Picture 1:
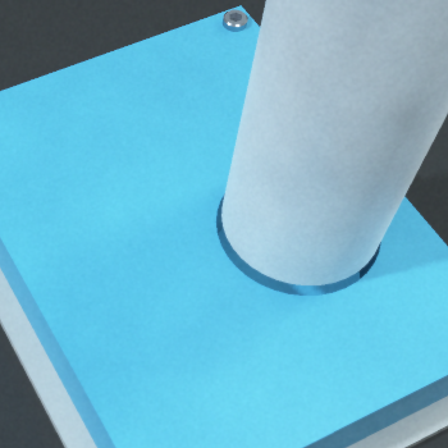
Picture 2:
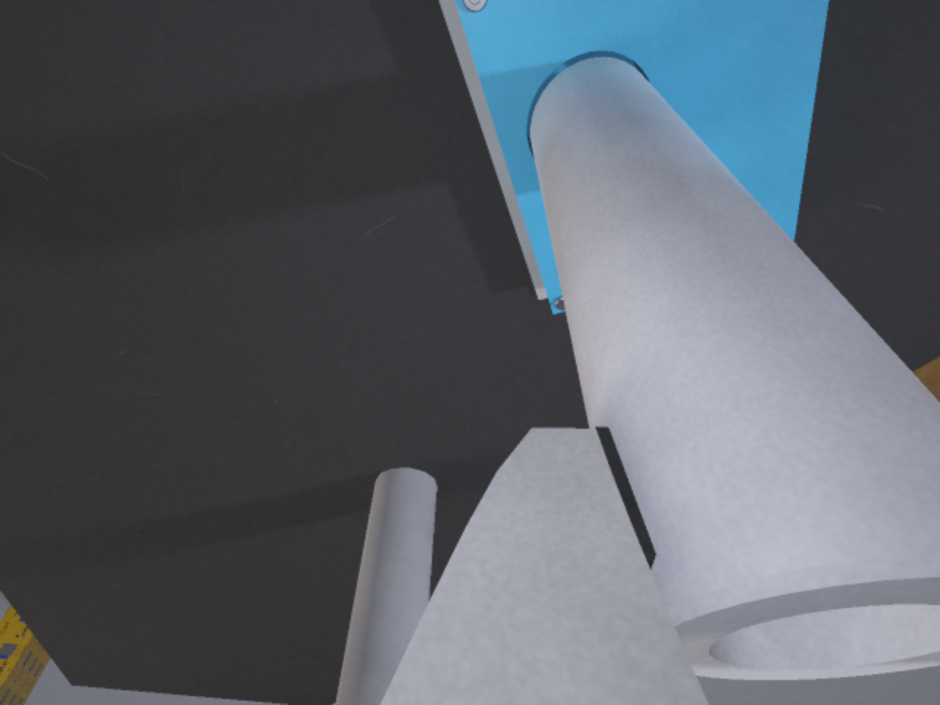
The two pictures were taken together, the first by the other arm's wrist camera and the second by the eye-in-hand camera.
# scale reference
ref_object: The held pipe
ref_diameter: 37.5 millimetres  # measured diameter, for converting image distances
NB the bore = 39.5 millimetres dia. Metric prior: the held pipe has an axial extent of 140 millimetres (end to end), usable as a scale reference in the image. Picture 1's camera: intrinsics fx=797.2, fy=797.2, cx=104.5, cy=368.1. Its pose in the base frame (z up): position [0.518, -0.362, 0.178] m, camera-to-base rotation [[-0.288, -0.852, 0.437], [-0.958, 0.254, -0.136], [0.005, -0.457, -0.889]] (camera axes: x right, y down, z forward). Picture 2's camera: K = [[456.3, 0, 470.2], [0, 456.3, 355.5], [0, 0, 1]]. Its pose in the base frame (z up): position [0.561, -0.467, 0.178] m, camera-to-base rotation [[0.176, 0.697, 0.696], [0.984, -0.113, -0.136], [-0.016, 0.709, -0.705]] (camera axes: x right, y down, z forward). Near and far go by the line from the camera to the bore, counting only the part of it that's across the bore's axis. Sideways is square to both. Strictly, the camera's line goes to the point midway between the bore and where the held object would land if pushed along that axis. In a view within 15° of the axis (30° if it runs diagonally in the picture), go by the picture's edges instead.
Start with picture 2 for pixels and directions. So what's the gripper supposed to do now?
It's lined up and straight, so guide it straight in.
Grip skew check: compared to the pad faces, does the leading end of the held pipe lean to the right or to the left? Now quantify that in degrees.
0°
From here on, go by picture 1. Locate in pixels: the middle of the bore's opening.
(298, 226)
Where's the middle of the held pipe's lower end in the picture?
(300, 219)
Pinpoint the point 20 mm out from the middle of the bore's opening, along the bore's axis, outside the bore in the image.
(318, 169)
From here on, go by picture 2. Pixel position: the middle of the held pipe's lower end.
(590, 127)
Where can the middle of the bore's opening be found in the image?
(589, 124)
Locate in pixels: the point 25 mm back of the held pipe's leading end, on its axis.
(606, 159)
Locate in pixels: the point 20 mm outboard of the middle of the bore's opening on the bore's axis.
(601, 148)
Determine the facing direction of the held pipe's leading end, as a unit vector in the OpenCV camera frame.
[0.02, -0.71, 0.71]
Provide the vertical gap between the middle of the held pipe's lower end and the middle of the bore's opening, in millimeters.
2.7
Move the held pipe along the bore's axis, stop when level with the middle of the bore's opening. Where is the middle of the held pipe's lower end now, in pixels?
(589, 124)
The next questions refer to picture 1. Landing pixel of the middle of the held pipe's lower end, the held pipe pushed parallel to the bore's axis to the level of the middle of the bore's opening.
(298, 226)
